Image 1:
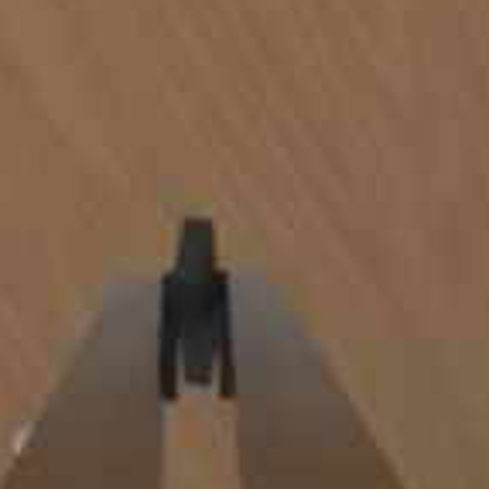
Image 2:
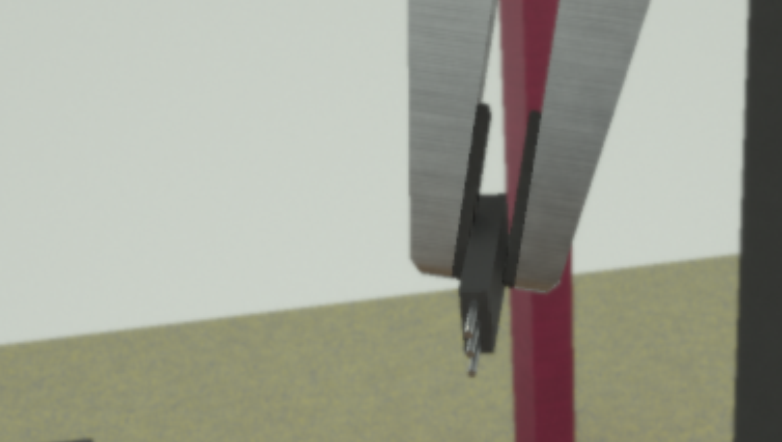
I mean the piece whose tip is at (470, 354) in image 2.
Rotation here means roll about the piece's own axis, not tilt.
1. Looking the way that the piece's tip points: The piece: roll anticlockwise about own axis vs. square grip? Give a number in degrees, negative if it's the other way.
-11

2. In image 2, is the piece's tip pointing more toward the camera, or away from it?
Toward
